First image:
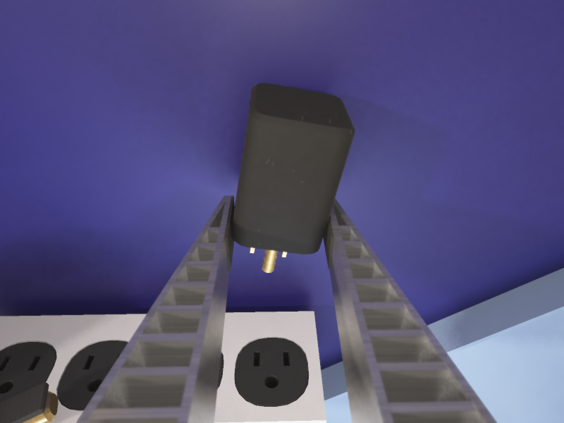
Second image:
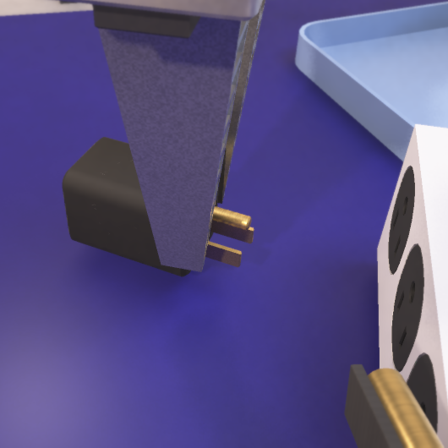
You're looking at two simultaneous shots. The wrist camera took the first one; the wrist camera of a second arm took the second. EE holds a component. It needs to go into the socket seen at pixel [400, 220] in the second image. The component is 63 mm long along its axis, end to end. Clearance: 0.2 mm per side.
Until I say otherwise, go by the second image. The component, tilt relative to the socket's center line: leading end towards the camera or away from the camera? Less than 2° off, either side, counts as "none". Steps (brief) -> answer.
If it were straight, the component would be seen about 93° from end-on
It's seen about 101° from end-on
Its tail end leans 101 - 93 = 8° away from the camera, so its leading end points towards the camera
So: Towards

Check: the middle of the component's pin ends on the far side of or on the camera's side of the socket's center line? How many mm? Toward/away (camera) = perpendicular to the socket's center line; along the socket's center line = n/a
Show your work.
The second image: leading end at (248, 236), socket at (400, 220)
The first image: leading end at (267, 259), socket at (271, 368)
Let g be the gap along the axis, d the offset away from the second image's camera, and s the offset downward in the second image
s ≈ 13.2 mm
In the second image it looks 46.9 mm out along the axis: 0.98 g + 0.18 d - 0.01 s = 46.9
In the first image it looks -0.5 mm across the axis (right is positive): 0.77 d - 0.64 s = -0.5
Solving: g = 46.1 mm, d = 10.3 mm
So: Far side, 10.3 mm

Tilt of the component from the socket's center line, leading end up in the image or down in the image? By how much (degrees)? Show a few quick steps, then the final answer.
Leading end at (248, 236)
50 mm back along its center line: (117, 197)
If it were straight, that would be at (107, 212)
The difference has a component of 17.0 px up in the image
At about 2.81 px/mm, that's 17.0 / 2.81 = 6.0 mm
Its tail end leans asin(6.0 / 50) = 7° that way, so its leading end points down in the image
So: Down, 7°

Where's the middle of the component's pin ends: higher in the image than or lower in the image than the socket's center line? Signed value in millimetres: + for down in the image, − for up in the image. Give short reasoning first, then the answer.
Leading end at (248, 236), socket at (400, 220)
Gap along the axis ≈ 45.9 mm
Pushed straight in, it lands at (388, 260)
Its miss has a component of 41.5 px down in the image
Scale that way ≈ 3.16 px/mm
Offset = 41.5 / 3.16 = 13.1 mm
So: 13.1
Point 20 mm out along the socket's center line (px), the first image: (270, 337)
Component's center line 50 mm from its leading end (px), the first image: (293, 142)
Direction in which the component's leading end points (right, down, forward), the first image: [-0.18, 0.81, 0.55]
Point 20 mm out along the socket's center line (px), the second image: (334, 210)
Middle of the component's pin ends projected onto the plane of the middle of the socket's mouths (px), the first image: (269, 336)
